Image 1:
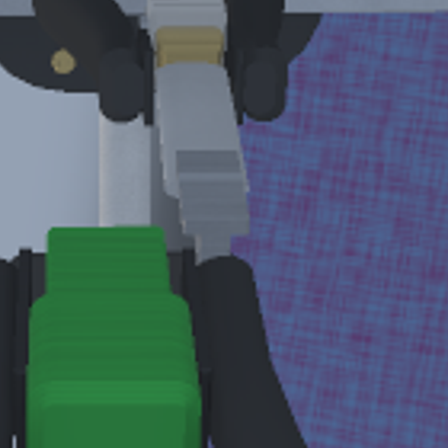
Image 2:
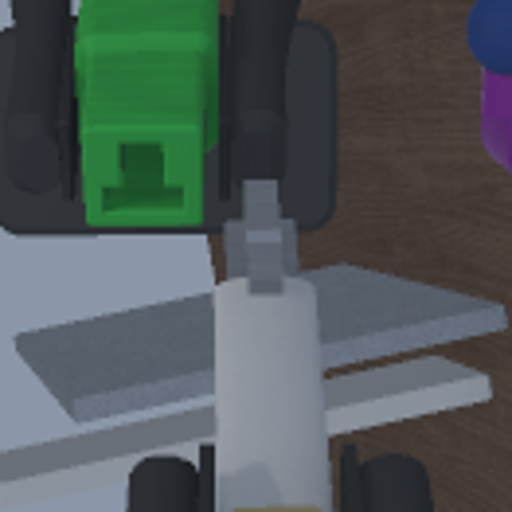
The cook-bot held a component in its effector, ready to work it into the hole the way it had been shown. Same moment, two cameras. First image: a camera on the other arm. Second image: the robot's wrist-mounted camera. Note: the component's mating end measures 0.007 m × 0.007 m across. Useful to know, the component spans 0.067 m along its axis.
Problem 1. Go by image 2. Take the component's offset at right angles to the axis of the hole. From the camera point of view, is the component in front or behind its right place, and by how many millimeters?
Behind, 0.9 mm
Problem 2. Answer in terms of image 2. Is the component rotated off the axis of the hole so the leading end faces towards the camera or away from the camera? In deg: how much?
0 degrees
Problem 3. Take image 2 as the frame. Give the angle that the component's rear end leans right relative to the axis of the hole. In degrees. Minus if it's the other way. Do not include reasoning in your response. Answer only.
1
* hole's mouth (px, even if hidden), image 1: (105, 274)
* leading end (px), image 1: (215, 248)
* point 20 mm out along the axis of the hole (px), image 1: (101, 186)
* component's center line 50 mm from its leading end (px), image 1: (189, 61)
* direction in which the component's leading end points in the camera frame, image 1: [-0.03, 0.51, -0.86]
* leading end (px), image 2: (260, 207)
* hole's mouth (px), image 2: (143, 179)
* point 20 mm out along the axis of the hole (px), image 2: (136, 301)
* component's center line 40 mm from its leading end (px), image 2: (274, 482)
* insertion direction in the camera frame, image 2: [0.03, -0.67, 0.74]
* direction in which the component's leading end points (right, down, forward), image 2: [0.02, -0.67, 0.74]
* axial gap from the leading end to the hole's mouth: 3.4 mm
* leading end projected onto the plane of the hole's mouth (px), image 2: (259, 187)
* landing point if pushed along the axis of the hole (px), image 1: (217, 264)
